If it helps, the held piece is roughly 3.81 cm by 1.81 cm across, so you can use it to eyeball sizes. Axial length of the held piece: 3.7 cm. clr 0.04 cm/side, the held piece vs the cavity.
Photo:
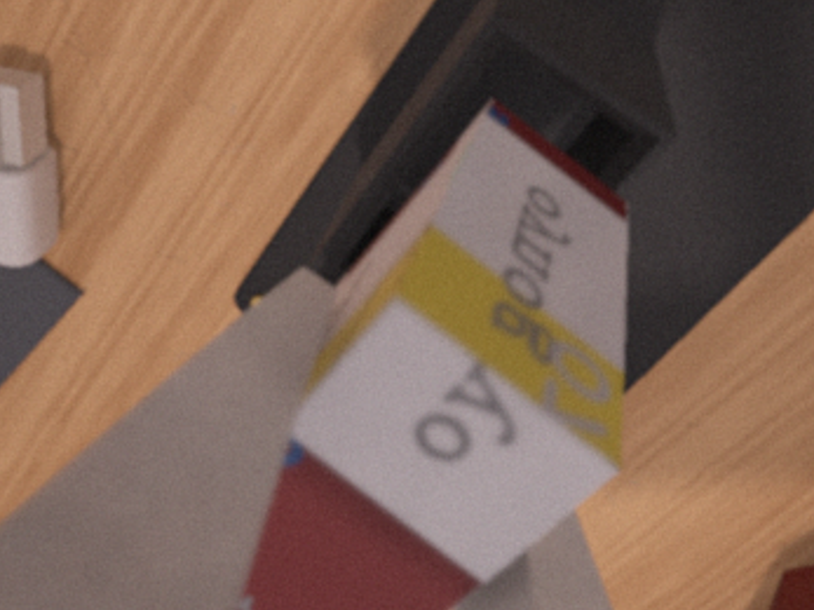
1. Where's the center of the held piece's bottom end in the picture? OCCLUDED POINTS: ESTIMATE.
(456, 265)
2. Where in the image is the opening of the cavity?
(475, 213)
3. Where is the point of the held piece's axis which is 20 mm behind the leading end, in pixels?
(410, 383)
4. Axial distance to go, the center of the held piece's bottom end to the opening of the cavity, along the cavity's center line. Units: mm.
8.8 mm
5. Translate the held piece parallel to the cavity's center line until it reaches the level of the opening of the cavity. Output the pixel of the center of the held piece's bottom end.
(467, 224)
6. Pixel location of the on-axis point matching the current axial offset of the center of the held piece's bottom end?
(465, 253)
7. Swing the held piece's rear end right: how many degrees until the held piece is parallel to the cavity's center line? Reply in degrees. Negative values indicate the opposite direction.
4.3
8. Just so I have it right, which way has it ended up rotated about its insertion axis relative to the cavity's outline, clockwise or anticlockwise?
Clockwise
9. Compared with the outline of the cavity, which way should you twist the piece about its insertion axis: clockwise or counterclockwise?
Twist it counterclockwise.
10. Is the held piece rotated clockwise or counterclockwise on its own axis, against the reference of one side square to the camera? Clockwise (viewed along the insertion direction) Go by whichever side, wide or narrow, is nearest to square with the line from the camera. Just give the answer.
Clockwise
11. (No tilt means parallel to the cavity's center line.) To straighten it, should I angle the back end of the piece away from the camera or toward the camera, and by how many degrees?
Away from the camera, 1.6 degrees
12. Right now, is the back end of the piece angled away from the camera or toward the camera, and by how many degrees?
Toward the camera, 1.6 degrees
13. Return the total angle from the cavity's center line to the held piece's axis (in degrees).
4.6
